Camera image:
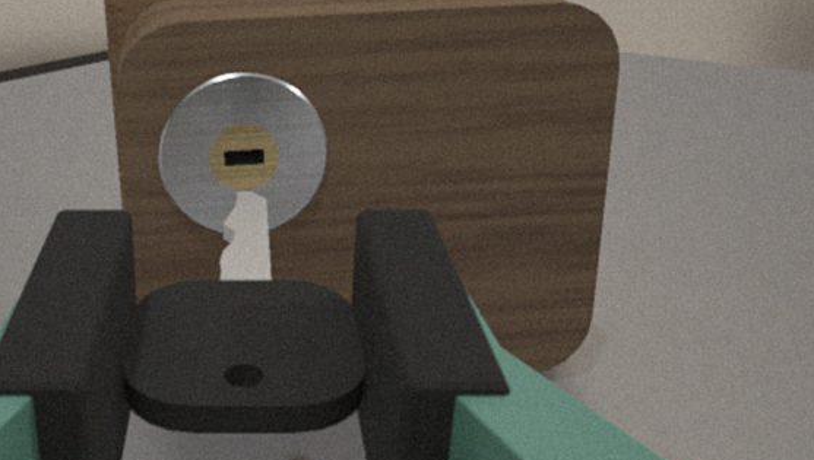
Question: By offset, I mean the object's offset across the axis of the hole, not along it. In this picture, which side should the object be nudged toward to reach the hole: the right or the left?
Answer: It should be nudged toward the right.
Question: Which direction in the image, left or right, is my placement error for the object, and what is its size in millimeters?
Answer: Left, 2 mm
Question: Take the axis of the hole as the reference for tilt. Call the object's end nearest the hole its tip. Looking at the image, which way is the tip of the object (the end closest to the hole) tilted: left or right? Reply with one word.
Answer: right
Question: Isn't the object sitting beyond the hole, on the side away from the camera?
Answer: No
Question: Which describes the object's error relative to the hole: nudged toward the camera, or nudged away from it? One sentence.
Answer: It's nudged toward the camera.
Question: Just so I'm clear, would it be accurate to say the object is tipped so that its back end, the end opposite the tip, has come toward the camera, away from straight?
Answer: No
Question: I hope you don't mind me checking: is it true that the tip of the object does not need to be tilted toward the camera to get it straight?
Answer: Yes
